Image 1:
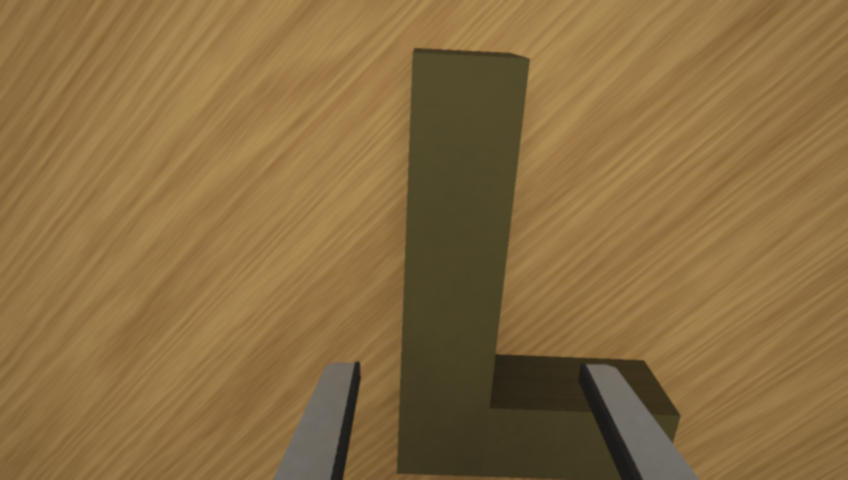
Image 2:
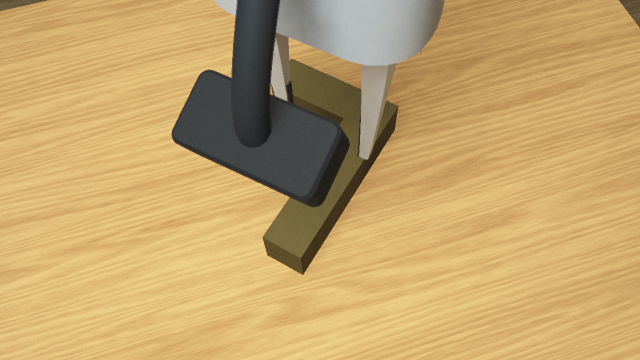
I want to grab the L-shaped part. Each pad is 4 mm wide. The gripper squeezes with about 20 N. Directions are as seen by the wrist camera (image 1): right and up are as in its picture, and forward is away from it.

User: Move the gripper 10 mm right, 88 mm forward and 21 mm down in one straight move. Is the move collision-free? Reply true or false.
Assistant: false
